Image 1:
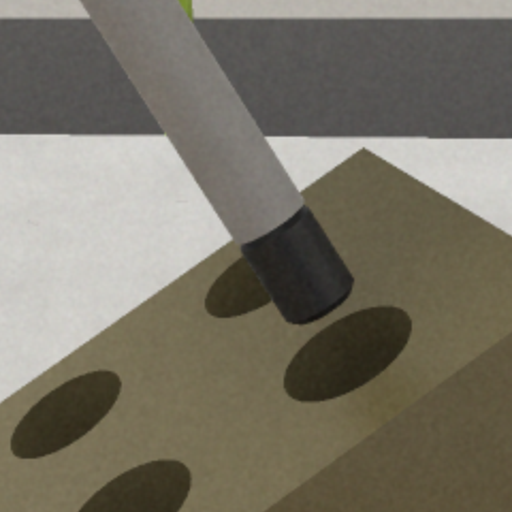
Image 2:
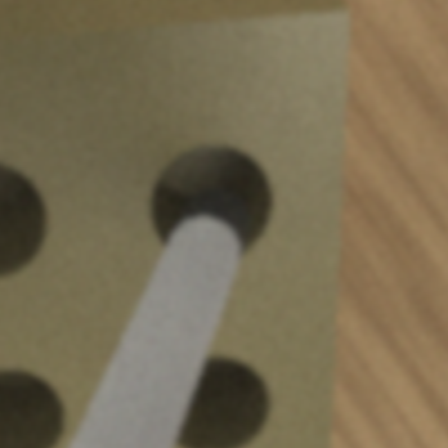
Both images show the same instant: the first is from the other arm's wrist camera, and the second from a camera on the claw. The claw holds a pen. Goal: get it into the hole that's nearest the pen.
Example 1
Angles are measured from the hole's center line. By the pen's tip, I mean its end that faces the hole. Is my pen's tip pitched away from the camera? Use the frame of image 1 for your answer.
No.

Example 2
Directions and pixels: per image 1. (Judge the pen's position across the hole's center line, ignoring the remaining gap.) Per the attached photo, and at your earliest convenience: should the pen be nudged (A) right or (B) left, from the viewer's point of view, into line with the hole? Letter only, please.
B
